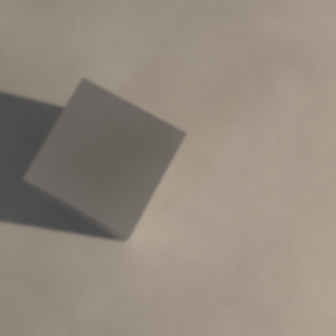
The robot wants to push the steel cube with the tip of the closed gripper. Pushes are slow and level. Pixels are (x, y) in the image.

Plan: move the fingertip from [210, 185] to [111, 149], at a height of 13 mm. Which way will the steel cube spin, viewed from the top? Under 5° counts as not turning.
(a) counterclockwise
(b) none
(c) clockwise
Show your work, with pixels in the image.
In the image, it goes mostly left.
The center of mass is at [105, 166].
The push's line passes above the center of mass.
Pushing left, above the center of mass, turns it counterclockwise.
Answer: a
